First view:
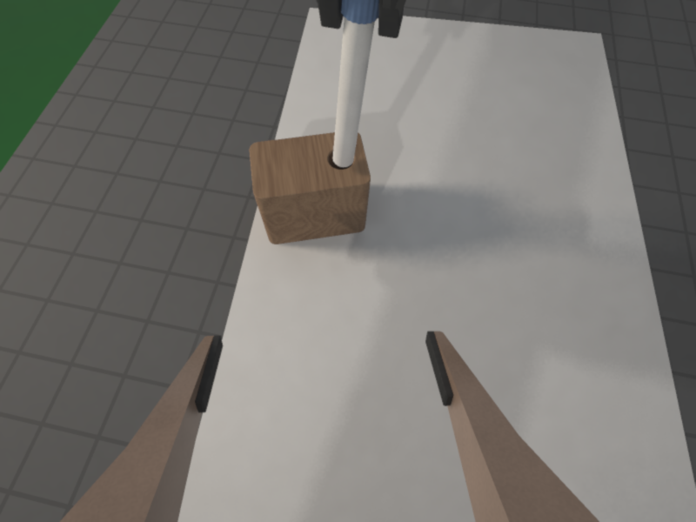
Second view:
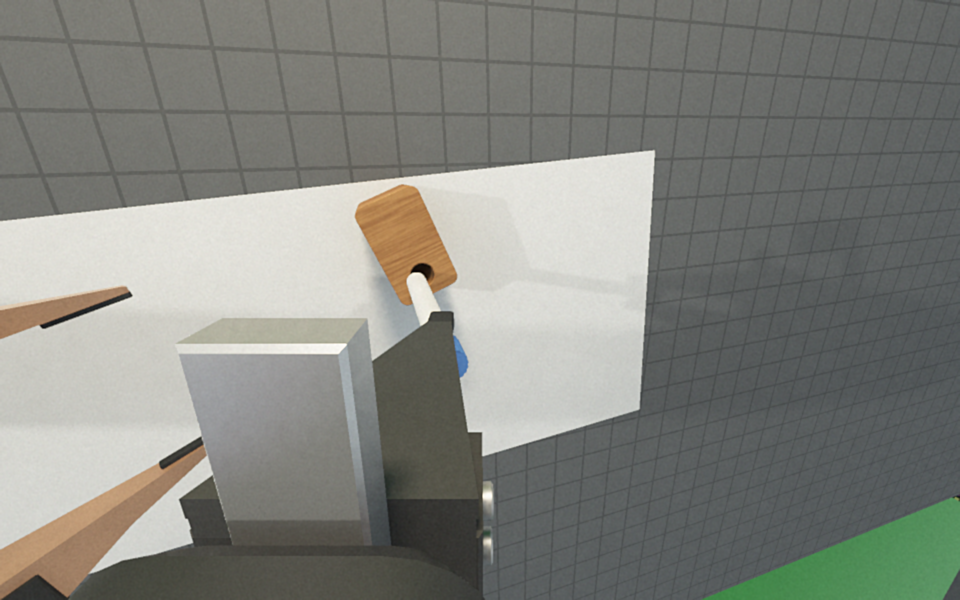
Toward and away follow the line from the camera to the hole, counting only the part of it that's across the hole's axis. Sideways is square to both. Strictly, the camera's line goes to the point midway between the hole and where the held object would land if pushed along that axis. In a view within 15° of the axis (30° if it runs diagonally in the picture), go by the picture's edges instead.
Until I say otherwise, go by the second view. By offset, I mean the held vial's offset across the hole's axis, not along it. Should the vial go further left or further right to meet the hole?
right

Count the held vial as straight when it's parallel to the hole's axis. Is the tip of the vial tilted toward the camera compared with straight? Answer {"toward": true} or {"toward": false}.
{"toward": true}

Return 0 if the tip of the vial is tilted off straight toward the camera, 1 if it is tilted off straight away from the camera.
0
